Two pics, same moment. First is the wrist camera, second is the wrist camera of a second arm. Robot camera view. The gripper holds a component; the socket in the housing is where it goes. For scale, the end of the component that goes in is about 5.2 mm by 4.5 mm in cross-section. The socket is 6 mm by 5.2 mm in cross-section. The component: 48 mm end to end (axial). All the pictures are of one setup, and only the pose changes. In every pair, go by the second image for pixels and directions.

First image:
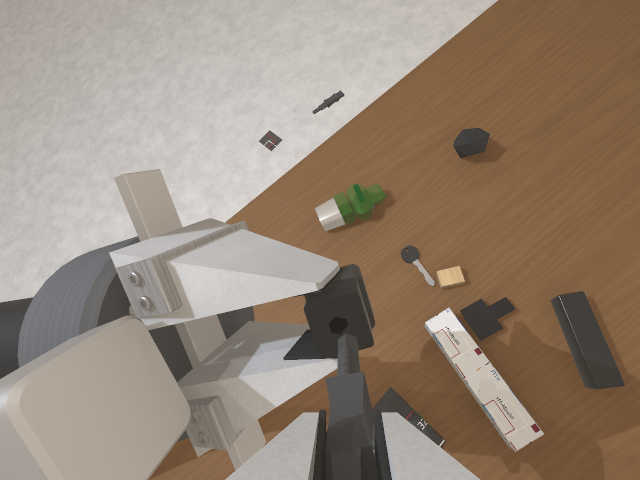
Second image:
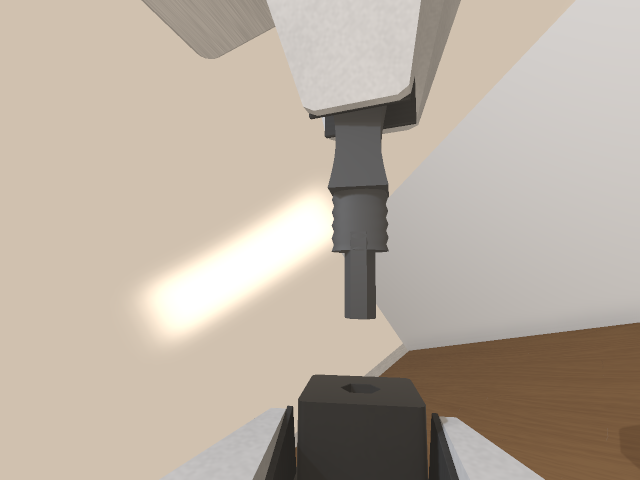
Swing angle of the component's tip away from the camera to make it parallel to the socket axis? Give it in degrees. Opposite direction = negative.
0
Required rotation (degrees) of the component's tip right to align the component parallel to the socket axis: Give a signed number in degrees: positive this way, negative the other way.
0

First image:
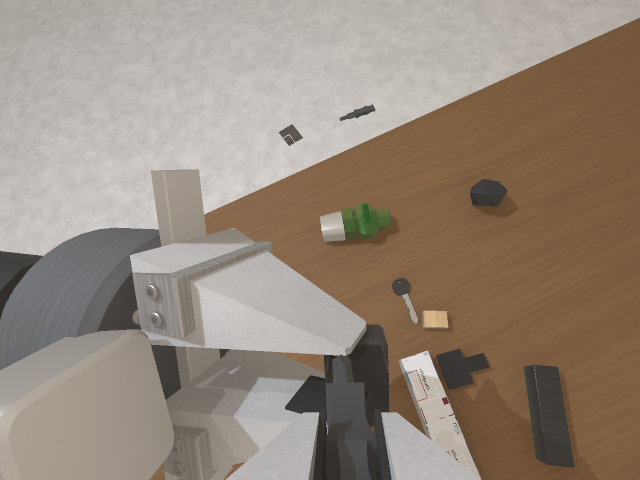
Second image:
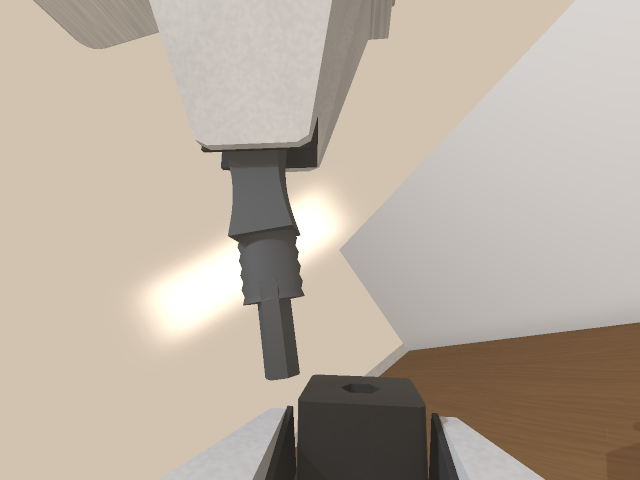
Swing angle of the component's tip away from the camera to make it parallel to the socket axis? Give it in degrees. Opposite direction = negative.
4
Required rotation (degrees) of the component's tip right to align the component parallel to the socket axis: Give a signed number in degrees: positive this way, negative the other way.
-9
